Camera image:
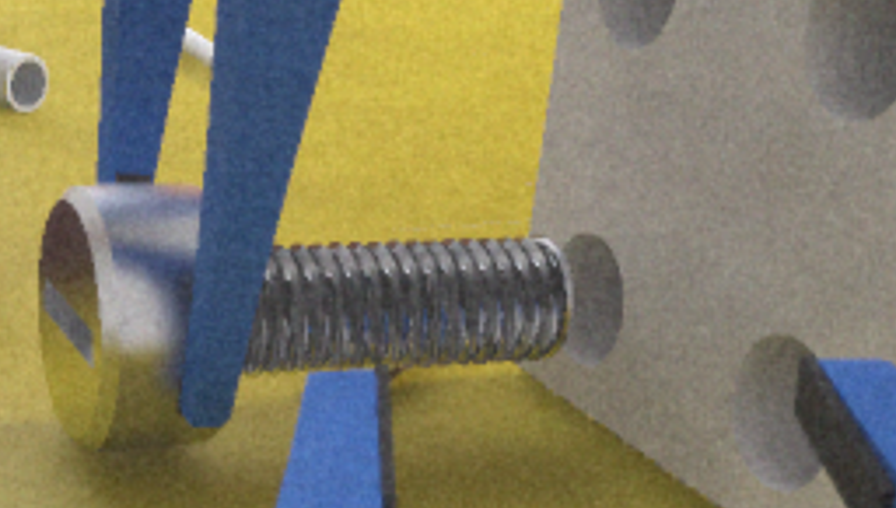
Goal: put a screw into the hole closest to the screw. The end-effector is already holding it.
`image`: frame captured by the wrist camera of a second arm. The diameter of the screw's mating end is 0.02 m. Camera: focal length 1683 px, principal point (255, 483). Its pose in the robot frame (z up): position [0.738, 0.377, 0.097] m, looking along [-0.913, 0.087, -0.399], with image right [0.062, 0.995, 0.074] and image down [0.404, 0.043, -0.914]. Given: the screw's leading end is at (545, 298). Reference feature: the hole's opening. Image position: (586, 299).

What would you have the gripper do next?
Shift the screw 1 mm down in the image. Then slide it straight in.
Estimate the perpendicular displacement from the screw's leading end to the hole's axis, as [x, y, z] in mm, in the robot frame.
[0.0, 0.0, -0.6]
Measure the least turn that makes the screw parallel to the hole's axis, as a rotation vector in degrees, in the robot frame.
[0, 0, 0]
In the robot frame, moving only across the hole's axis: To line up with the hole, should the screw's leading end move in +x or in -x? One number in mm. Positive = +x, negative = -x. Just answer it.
0
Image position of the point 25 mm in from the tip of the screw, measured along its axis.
(403, 304)
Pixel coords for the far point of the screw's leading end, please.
(516, 299)
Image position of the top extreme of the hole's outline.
(584, 232)
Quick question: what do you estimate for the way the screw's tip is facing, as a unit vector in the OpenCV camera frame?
[0.93, -0.08, 0.36]
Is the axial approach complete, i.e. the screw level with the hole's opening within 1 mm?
No
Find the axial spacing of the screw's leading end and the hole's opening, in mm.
8
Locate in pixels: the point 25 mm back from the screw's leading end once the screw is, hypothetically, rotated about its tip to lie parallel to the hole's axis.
(403, 304)
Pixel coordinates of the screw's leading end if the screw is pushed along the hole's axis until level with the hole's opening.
(586, 296)
